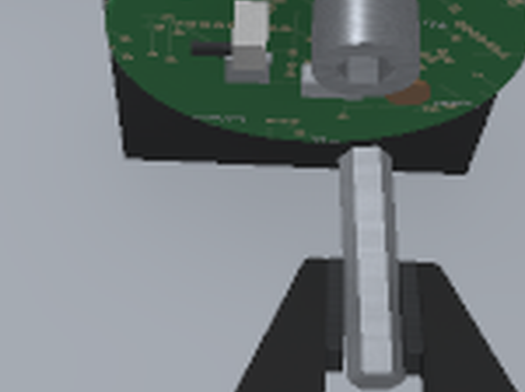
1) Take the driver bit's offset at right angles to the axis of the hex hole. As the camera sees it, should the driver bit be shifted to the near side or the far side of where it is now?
the near side
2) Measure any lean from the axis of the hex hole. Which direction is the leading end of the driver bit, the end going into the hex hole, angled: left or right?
left
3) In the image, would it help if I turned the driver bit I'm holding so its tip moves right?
Yes
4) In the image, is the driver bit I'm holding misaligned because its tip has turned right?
No
